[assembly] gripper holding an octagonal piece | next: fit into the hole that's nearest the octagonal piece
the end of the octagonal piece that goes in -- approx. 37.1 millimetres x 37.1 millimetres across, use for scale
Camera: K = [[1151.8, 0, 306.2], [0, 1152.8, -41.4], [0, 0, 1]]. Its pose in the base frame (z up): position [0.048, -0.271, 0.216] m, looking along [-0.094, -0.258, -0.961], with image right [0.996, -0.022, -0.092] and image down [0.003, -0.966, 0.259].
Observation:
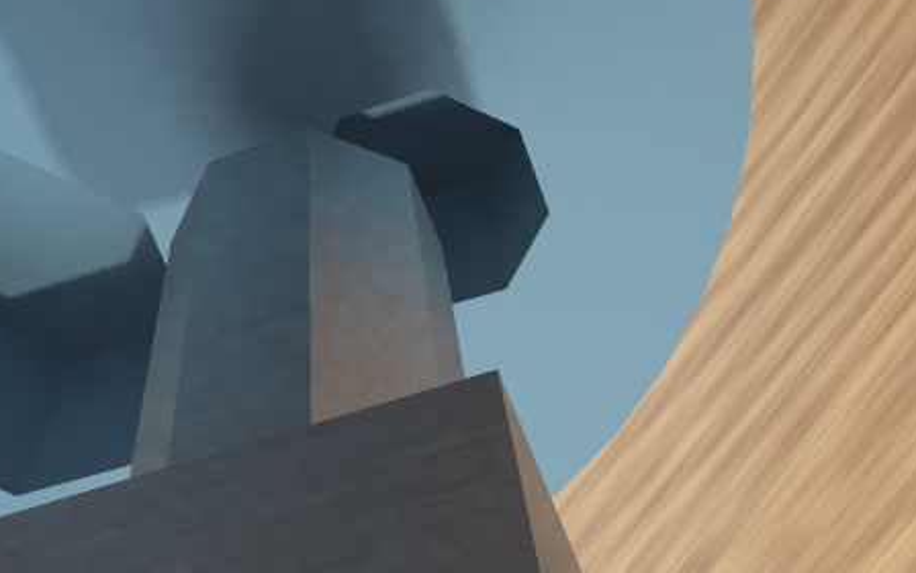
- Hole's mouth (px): (424, 204)
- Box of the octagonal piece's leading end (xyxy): [186, 136, 427, 335]
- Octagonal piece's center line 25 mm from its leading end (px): (306, 360)
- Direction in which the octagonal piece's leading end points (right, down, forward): [0.00, -0.39, 0.92]
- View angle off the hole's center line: 27°
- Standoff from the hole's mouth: 19.2 mm

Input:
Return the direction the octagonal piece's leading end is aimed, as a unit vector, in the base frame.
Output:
[-0.09, 0.14, -0.99]

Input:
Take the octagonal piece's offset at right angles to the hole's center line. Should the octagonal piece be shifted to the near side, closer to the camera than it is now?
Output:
No

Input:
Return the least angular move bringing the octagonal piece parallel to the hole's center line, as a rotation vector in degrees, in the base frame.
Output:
[-8, -5, 0]

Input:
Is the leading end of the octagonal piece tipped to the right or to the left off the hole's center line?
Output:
Left

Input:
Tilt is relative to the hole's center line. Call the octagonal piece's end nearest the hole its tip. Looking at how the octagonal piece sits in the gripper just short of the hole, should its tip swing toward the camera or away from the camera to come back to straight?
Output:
Its tip should swing 8° away from the camera.

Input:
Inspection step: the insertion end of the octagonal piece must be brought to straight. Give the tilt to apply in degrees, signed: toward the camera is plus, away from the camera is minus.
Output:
-8°

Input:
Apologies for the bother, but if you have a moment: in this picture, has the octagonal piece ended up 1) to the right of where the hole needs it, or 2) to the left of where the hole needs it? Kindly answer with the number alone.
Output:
2

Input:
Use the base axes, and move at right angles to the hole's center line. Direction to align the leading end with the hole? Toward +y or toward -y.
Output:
-y

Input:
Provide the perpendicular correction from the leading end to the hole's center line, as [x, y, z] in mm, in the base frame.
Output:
[17.5, -3.6, 0.0]
